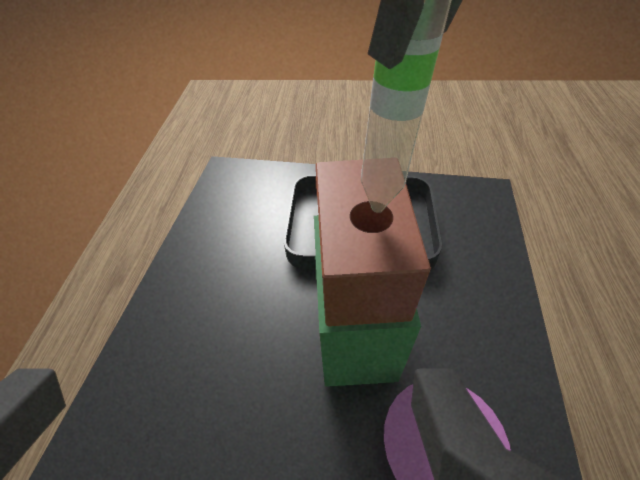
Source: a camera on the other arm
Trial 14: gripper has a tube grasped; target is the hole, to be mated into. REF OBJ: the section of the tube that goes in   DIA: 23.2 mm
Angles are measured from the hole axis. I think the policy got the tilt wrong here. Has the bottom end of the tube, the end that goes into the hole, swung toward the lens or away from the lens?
toward
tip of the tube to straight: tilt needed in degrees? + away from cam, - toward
+2.6°
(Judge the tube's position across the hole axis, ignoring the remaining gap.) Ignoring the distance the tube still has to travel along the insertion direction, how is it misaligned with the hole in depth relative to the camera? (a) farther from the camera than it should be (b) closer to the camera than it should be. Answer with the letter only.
b
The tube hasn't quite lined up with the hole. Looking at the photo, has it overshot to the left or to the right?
It has overshot to the right.
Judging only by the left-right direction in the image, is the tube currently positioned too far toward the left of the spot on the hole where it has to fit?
No
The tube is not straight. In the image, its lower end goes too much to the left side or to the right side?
left
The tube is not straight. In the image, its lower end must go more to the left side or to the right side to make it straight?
right
